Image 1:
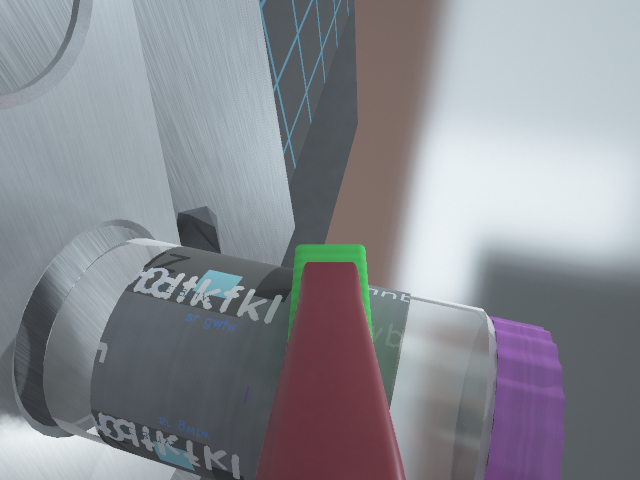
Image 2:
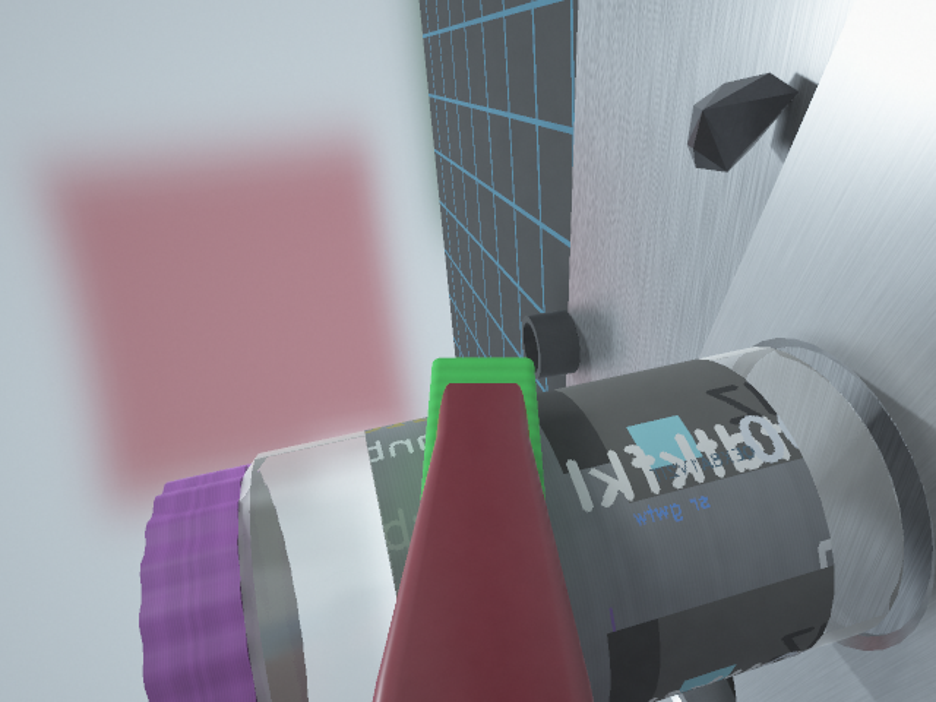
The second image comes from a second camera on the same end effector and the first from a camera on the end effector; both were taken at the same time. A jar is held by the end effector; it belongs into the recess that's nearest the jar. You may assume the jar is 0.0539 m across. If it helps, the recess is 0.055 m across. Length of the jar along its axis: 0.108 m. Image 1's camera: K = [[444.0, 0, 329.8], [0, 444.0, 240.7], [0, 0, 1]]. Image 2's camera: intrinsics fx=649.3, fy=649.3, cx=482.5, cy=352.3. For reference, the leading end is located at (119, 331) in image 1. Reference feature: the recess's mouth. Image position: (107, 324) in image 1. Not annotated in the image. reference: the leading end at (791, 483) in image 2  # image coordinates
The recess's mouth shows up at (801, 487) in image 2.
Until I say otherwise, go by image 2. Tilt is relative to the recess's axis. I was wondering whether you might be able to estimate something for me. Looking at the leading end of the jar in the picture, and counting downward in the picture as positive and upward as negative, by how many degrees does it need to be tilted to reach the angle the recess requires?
+2°

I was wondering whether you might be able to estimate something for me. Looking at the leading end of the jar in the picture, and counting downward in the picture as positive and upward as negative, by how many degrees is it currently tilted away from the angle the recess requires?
-2°

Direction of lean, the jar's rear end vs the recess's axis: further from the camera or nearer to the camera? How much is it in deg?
1° nearer

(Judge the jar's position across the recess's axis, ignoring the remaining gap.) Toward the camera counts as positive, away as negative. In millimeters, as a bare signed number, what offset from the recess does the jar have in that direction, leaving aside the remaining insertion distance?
2

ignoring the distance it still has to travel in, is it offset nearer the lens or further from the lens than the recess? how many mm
nearer the lens, 2 mm

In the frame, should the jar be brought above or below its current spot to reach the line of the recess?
Below

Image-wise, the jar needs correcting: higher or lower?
Lower
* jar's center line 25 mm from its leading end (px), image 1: (200, 352)
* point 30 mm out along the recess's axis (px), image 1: (206, 346)
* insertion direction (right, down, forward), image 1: [-0.97, -0.16, 0.18]
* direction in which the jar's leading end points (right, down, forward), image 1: [-0.96, -0.18, 0.21]
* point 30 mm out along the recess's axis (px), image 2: (659, 520)
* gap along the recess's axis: 3 mm
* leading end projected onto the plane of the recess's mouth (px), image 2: (805, 480)
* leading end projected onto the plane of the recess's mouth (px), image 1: (110, 329)

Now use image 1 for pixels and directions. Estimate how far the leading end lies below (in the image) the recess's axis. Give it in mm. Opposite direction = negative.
+1
